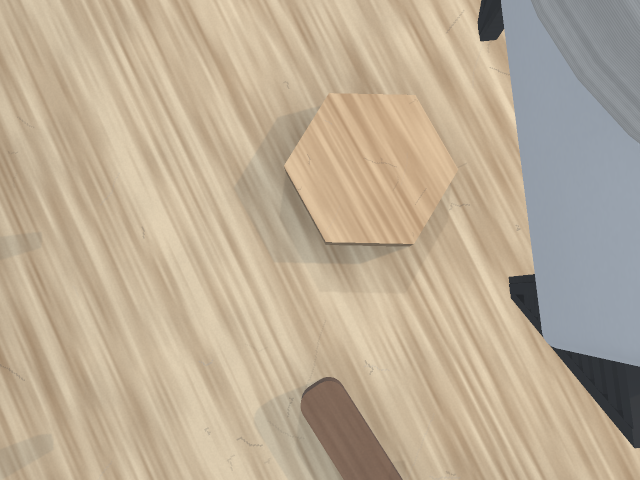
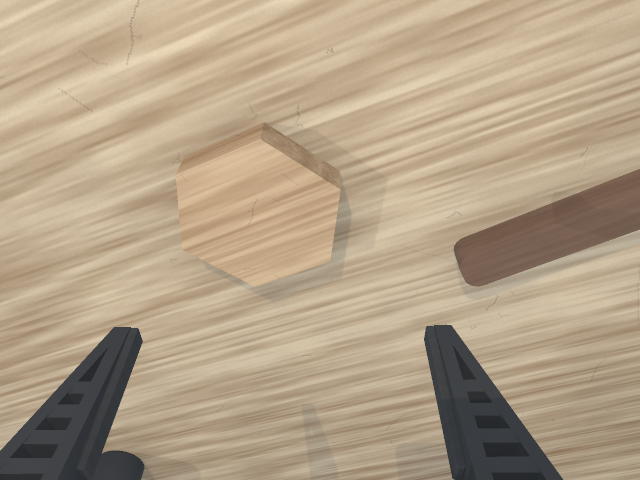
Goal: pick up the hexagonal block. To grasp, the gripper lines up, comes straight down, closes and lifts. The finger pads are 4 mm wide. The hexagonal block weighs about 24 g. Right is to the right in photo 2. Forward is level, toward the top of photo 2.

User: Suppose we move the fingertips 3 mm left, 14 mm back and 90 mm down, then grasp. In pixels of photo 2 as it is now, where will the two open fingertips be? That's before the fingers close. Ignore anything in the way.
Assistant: (209, 178) and (374, 177)

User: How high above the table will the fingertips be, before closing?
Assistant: 3 mm

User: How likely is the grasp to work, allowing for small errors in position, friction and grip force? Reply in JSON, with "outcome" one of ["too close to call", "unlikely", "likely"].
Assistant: {"outcome": "unlikely"}
